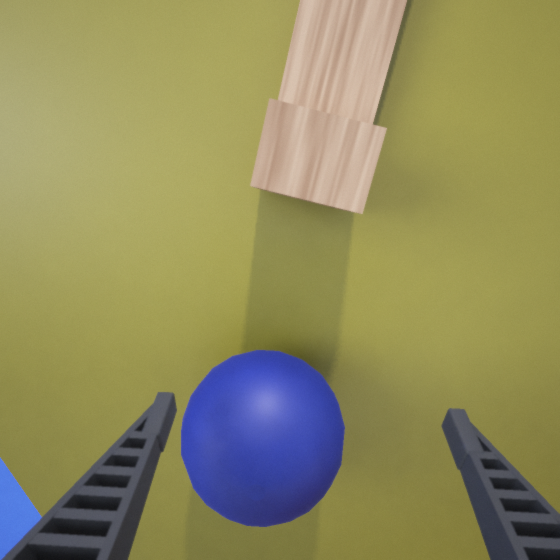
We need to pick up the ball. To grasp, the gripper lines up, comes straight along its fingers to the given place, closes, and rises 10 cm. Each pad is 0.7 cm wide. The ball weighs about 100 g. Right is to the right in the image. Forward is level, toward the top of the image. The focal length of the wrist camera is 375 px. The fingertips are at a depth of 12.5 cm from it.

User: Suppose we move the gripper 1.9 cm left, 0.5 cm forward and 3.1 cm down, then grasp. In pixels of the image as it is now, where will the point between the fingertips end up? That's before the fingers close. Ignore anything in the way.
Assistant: (259, 357)

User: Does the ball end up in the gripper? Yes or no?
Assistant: No
